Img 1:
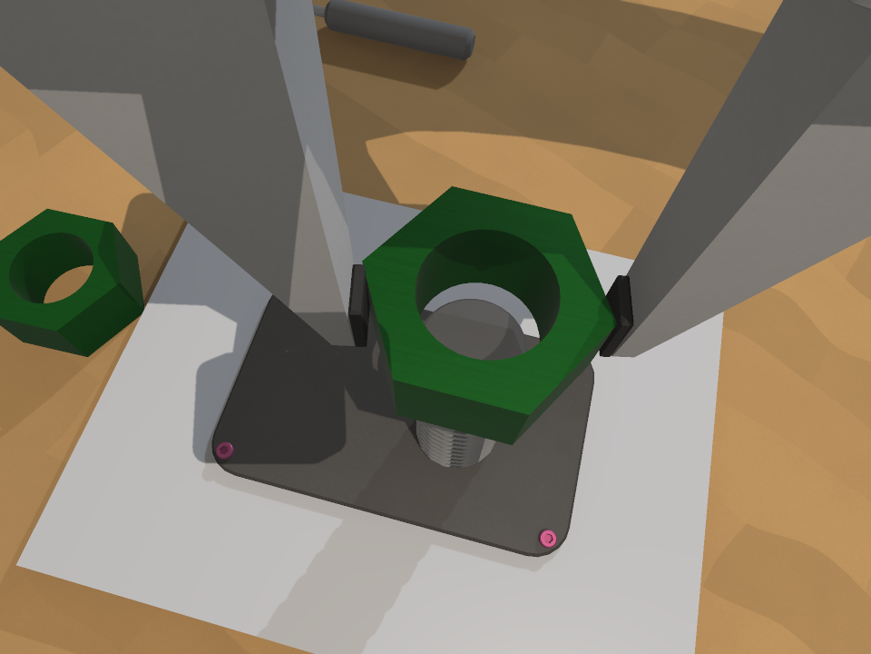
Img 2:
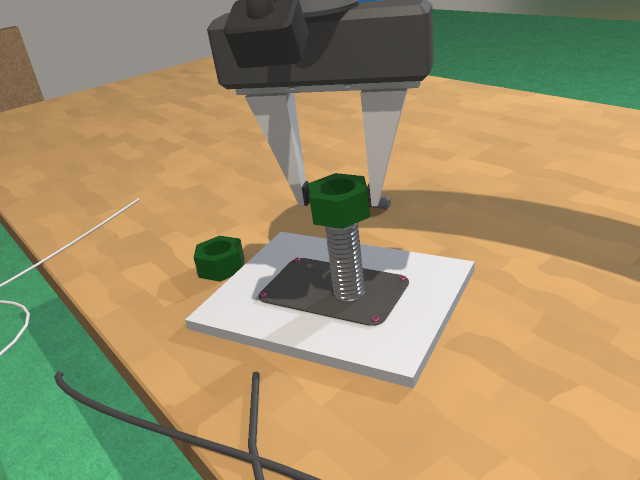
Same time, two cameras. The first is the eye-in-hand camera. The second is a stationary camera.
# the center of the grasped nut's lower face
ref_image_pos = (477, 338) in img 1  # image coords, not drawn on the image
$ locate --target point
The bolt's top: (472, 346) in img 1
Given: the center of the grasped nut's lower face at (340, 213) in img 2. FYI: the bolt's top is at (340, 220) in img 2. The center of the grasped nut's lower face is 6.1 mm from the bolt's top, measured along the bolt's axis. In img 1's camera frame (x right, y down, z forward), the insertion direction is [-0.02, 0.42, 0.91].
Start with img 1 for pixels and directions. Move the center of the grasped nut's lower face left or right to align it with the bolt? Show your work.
Lower end at (477, 338), bolt at (472, 346)
Gap along the axis ≈ 6.1 mm
Pushed straight on, it lands at (475, 350)
Its miss has a component of 3.4 px right
Scale that way ≈ 4.86 px/mm
Offset = 3.4 / 4.86 = 0.7 mm
=> left

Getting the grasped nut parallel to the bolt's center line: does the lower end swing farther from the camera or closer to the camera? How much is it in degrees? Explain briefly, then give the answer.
If it were straight, the grasped nut would be seen about 24° from end-on
It's seen about 23° from end-on
Its back end leans 24 - 23 = 1° closer to the camera, so its lower end points farther from the camera
=> closer, 1°

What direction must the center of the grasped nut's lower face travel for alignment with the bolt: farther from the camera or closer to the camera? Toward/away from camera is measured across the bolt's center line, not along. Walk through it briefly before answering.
Img 1: lower end at (477, 338), bolt at (472, 346)
Img 2: lower end at (340, 213), bolt at (340, 220)
Let g be the gap along the axis, d the offset away from img 1's camera, and s the offset to the right in img 1
s ≈ 0.7 mm
In img 1 it looks 1.8 mm out along the axis: 0.4 g + 0.92 d - 0.01 s = 1.8
In img 2 it looks 5.0 mm out along the axis: 0.89 g + 0.42 d - 0.2 s = 5.0
Solving: g = 6.1 mm, d = -0.7 mm
=> farther

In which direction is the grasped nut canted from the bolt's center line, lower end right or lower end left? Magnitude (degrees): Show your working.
Lower end at (477, 338)
20 mm back along its center line: (487, 293)
If it were straight, that would be at (487, 290)
The difference has a component of 0.7 px right
At about 5.9 px/mm, that's 0.7 / 5.9 = 0.1 mm
Its back end leans asin(0.1 / 20) = 0° that way
=> 0°
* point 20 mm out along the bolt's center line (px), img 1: (480, 302)
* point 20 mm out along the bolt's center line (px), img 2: (337, 194)
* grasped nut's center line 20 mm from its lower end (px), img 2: (337, 187)
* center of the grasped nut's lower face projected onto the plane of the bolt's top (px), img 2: (341, 221)
